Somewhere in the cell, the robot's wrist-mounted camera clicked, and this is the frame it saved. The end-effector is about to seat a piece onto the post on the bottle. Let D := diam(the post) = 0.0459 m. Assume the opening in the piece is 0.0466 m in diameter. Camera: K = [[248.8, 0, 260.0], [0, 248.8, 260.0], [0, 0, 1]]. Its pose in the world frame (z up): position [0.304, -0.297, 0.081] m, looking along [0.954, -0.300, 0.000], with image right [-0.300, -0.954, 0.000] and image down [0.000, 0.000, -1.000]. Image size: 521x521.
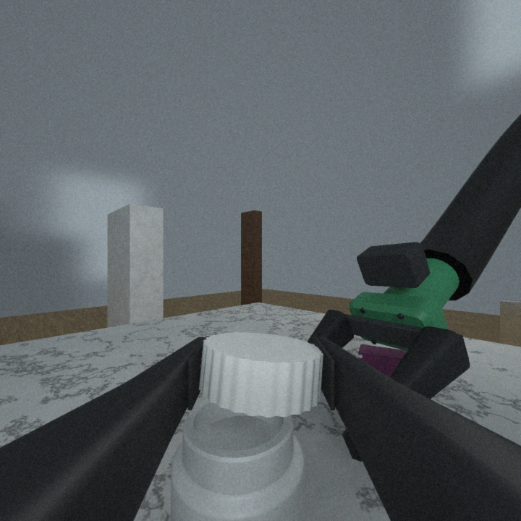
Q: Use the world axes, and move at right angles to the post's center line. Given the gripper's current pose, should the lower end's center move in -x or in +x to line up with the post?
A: +x
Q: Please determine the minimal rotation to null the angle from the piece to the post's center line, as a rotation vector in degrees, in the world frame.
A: [-7, -4, 0]
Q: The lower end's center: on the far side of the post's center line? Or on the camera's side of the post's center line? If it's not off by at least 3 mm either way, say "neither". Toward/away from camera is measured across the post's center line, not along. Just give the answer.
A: neither
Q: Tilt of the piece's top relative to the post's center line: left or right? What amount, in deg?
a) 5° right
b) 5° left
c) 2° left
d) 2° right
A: a
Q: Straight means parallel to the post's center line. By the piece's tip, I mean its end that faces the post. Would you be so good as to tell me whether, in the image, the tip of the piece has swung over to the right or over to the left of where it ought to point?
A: It has swung 5° over to the left.
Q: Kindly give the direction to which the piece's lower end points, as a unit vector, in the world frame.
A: [-0.07, 0.12, -0.99]
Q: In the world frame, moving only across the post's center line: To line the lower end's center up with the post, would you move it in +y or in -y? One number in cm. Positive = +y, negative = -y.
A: 0.8
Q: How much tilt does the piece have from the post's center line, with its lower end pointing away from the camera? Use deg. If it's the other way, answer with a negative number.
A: -6
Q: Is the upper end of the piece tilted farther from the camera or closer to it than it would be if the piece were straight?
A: farther
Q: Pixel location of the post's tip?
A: (239, 416)
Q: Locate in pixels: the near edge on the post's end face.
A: (236, 457)
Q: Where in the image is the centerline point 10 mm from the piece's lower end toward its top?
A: (261, 361)
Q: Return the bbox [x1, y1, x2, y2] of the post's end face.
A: [185, 390, 291, 457]
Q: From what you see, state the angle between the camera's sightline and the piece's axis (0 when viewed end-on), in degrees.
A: 69
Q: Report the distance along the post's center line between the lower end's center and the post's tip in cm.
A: 1.3 cm
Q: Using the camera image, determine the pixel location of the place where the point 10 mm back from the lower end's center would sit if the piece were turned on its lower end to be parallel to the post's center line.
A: (259, 362)
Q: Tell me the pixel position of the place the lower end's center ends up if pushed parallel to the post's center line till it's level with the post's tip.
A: (259, 417)
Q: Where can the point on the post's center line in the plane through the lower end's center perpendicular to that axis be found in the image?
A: (239, 385)
